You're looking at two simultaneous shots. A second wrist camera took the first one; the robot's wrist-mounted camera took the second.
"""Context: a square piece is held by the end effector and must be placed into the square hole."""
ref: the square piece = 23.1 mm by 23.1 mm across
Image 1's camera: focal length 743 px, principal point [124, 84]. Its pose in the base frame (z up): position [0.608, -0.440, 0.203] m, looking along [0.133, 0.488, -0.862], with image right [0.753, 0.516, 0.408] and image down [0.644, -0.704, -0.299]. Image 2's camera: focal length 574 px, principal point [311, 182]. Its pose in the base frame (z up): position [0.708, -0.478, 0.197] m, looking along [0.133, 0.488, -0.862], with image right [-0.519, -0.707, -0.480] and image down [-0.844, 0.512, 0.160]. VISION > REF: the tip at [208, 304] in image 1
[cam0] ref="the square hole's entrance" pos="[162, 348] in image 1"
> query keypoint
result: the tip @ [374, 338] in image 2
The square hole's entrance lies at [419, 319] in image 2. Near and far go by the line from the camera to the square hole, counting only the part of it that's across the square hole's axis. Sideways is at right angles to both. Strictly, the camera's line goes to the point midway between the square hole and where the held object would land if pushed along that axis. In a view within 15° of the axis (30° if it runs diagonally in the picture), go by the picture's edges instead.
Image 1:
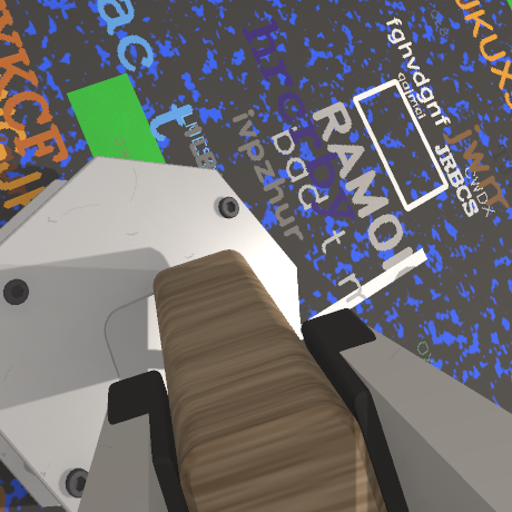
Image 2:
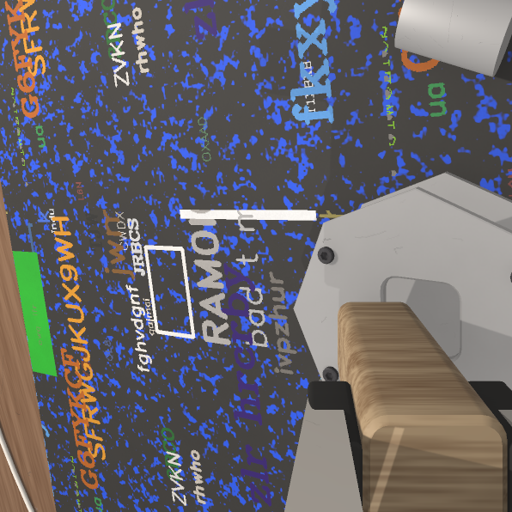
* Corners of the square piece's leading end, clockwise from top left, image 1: [154, 276], [236, 249], [263, 332], [180, 358]
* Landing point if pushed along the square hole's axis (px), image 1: [195, 305]
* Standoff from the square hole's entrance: 6 mm
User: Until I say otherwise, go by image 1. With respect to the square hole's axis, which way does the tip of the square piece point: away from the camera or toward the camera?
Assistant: Away
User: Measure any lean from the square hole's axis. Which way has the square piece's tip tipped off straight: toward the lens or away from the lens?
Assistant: Away from the lens, by 25°.
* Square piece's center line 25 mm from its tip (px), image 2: [384, 363]
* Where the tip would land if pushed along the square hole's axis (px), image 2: [382, 330]
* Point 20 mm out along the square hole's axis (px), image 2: [396, 345]
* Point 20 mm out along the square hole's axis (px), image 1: [204, 349]
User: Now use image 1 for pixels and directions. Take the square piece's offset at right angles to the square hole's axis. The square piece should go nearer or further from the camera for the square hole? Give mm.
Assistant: Nearer, 10 mm.
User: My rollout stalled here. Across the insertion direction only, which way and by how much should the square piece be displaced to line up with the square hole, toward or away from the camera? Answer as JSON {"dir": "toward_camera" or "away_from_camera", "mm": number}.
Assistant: {"dir": "toward_camera", "mm": 10}
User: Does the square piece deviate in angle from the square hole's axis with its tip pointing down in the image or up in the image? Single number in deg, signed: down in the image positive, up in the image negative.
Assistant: -18
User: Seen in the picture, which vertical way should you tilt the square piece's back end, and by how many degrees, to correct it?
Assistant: Up, 18°
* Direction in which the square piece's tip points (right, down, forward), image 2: [0.00, 0.00, 1.00]
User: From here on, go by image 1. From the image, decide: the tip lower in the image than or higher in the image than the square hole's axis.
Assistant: Higher
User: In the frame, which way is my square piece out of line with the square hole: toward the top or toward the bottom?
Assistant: top
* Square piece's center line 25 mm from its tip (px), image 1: [222, 340]
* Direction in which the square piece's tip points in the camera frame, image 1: [0.00, 0.00, 1.00]
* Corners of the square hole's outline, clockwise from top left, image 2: [382, 276], [459, 286], [459, 363], [383, 349]
